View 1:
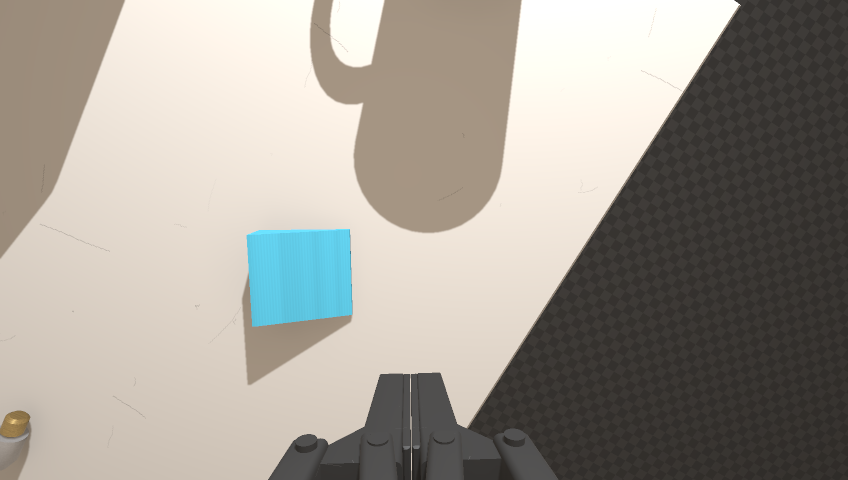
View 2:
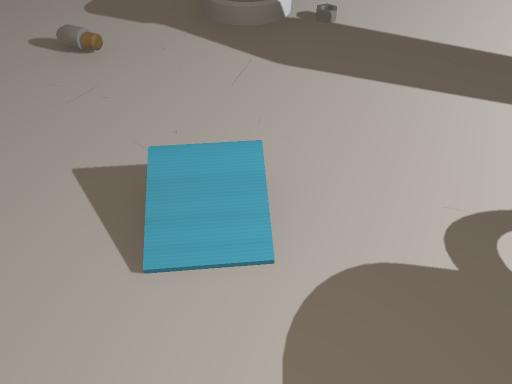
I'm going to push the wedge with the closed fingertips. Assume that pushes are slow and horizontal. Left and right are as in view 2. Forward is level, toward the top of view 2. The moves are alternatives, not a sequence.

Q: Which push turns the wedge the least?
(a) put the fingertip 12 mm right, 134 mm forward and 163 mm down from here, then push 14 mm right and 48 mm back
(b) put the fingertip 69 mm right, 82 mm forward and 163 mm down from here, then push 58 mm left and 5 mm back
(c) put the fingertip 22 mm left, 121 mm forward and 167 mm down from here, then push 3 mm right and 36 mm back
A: (b)

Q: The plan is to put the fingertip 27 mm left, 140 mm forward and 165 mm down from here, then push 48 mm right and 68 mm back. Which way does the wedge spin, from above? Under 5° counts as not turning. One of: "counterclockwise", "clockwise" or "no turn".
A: clockwise

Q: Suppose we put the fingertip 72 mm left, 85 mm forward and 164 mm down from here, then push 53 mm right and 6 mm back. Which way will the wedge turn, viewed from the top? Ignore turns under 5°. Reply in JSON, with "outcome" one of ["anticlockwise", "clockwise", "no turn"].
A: {"outcome": "no turn"}

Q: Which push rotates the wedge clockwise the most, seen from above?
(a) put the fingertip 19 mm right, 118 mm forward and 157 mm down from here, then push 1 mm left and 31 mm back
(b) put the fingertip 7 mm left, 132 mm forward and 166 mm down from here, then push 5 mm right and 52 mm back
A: (a)

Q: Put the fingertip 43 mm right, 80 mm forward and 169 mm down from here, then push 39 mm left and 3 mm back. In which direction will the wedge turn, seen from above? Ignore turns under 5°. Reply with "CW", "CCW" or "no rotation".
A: no rotation

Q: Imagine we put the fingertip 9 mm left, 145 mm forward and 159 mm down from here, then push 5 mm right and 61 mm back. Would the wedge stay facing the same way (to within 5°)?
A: Yes.

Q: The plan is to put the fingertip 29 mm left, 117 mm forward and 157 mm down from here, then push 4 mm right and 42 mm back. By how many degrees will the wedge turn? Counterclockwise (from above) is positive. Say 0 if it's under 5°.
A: 38

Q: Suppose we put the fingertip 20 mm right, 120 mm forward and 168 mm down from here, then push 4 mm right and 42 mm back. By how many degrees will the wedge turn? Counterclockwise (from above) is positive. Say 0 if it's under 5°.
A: -48

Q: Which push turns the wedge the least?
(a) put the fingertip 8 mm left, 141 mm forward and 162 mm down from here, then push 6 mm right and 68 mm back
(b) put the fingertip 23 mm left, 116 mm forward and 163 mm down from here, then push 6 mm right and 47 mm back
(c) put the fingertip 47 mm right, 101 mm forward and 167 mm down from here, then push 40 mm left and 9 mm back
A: (a)
